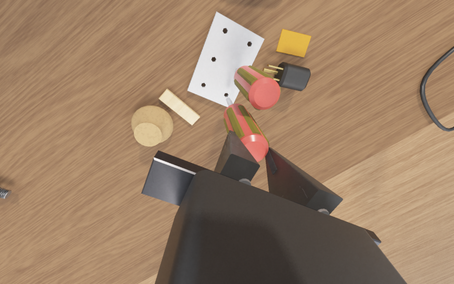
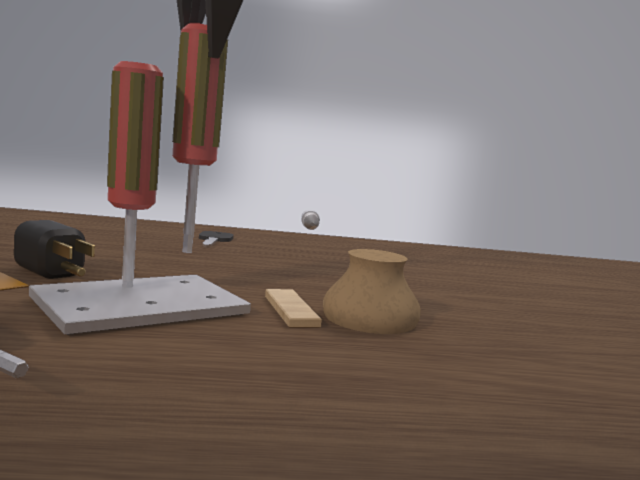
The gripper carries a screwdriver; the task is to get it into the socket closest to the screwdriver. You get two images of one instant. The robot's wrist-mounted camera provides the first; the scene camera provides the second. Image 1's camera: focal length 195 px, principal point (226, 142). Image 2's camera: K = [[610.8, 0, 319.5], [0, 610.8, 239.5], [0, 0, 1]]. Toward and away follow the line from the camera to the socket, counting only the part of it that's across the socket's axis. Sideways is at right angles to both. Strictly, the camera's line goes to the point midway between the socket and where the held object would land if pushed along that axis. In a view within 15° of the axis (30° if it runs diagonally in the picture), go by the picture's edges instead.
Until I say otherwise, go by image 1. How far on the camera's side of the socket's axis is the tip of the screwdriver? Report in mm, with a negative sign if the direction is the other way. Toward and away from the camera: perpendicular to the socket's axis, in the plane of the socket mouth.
0
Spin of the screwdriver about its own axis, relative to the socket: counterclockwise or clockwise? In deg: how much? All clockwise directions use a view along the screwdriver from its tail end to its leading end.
Hard to tell from this view: probably between 10° clockwise and 43° counterclockwise. I'd look again from closer, or from another side.
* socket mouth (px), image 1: (226, 95)
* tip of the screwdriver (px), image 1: (228, 99)
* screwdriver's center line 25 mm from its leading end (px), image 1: (231, 106)
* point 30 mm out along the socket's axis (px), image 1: (229, 102)
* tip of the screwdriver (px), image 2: (187, 252)
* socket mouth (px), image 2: (184, 282)
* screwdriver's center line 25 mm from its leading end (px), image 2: (190, 206)
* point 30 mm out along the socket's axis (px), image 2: (188, 227)
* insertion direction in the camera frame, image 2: [-0.10, 0.98, 0.17]
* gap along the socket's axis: 17 mm
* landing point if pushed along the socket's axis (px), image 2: (185, 281)
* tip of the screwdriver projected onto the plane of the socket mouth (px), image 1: (226, 95)
